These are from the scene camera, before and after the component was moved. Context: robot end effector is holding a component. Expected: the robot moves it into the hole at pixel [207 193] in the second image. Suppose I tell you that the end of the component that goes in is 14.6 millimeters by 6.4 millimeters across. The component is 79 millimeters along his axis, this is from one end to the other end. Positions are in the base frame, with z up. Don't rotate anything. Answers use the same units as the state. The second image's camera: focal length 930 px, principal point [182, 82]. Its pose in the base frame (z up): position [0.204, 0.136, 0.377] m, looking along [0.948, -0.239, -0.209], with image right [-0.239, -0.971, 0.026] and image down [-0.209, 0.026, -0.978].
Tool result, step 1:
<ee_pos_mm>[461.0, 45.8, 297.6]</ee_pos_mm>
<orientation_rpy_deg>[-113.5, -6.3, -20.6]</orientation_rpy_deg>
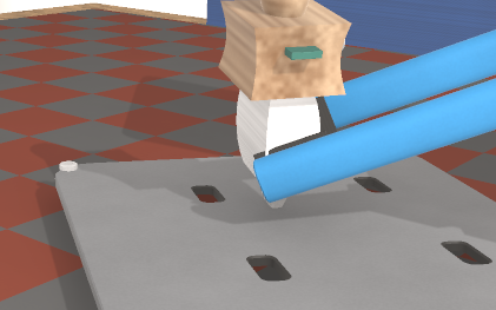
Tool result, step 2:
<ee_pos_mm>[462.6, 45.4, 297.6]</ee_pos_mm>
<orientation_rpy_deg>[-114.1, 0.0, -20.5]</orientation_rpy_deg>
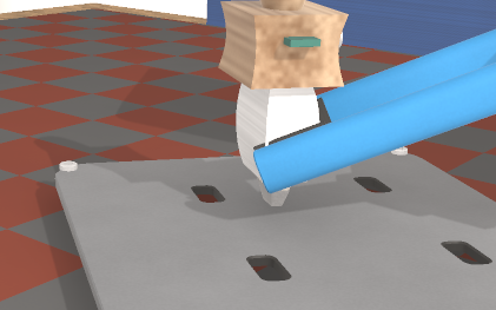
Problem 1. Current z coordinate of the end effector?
297.6
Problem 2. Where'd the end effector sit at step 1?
[461.0, 45.8, 297.6]
